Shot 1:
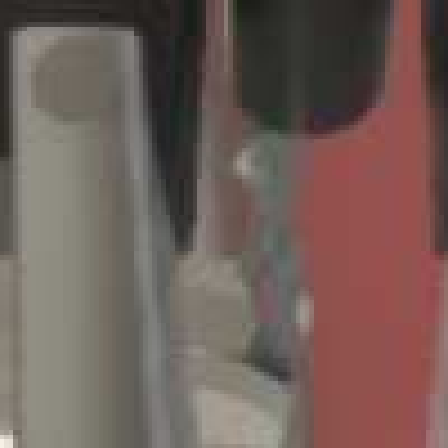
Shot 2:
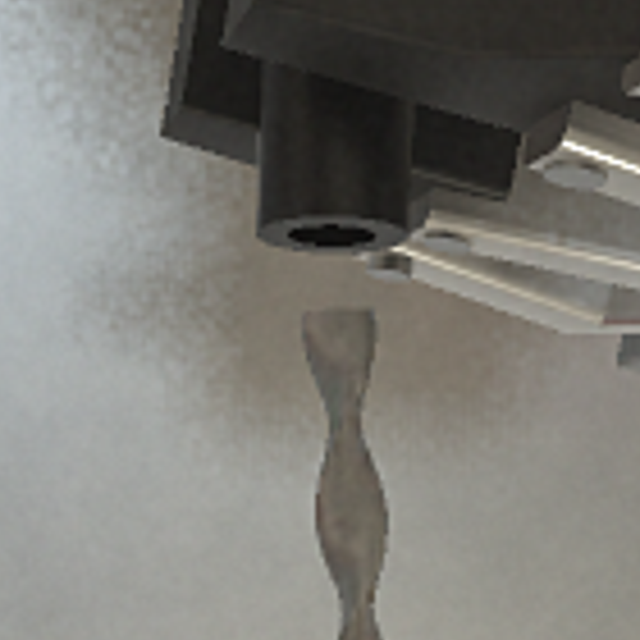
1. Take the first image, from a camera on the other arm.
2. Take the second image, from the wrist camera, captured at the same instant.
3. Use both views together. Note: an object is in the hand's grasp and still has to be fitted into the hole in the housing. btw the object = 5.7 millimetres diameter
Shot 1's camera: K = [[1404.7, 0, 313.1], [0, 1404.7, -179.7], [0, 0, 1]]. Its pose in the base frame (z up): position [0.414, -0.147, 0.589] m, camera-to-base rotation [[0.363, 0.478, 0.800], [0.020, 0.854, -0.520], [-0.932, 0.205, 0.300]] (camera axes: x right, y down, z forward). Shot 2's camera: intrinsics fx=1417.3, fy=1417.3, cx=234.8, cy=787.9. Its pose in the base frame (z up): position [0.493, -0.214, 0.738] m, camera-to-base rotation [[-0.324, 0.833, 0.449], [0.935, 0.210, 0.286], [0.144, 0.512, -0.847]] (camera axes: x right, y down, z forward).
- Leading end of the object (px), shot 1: (261, 109)
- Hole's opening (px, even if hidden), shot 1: (306, 67)
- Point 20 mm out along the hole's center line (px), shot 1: (301, 205)
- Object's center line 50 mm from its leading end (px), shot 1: (278, 440)
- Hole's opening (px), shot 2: (331, 236)
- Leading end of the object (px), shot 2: (337, 310)
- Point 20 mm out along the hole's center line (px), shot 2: (322, 500)
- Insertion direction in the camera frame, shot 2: [0.03, -0.99, -0.14]
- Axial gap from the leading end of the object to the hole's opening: 6 mm
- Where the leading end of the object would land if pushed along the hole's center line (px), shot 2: (341, 225)
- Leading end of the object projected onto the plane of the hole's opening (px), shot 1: (261, 63)
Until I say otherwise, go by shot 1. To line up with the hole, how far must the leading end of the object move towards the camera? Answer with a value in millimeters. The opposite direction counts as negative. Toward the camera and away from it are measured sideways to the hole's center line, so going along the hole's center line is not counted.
0
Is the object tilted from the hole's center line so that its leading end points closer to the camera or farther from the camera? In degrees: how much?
Farther, 7°
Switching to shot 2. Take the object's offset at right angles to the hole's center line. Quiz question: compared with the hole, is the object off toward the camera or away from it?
Toward it
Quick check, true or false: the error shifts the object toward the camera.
True
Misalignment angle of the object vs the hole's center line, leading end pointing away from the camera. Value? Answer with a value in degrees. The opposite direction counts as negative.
-4
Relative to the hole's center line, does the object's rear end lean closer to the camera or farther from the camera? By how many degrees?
Farther, 4°
